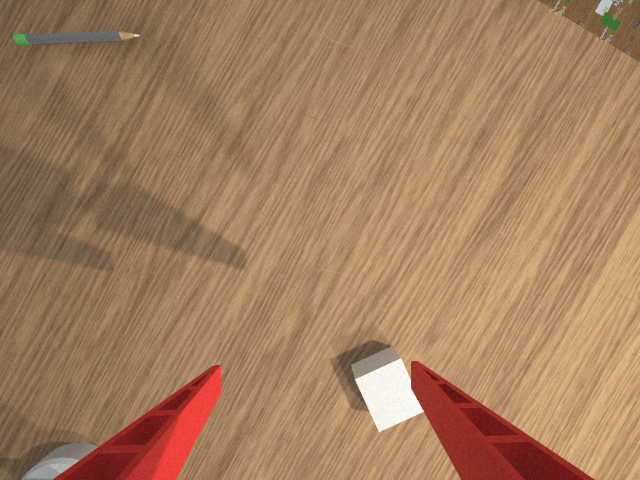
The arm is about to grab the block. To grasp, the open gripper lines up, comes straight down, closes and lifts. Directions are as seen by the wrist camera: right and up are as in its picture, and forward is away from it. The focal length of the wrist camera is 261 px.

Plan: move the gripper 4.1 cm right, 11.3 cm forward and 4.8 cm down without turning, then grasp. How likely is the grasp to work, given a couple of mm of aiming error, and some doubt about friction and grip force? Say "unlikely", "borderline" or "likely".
unlikely

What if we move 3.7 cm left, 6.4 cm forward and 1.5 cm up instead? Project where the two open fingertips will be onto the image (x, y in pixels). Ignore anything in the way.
(204, 314) and (333, 312)

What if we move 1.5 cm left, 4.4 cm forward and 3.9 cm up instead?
(223, 288) and (366, 285)

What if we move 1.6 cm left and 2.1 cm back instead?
(167, 403) and (391, 398)

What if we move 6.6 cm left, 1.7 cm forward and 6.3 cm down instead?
(118, 472) and (288, 467)

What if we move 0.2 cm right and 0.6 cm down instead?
(225, 390) and (415, 386)

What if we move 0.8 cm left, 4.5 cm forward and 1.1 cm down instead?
(234, 359) and (377, 356)

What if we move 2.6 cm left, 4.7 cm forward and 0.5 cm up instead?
(210, 335) and (351, 333)
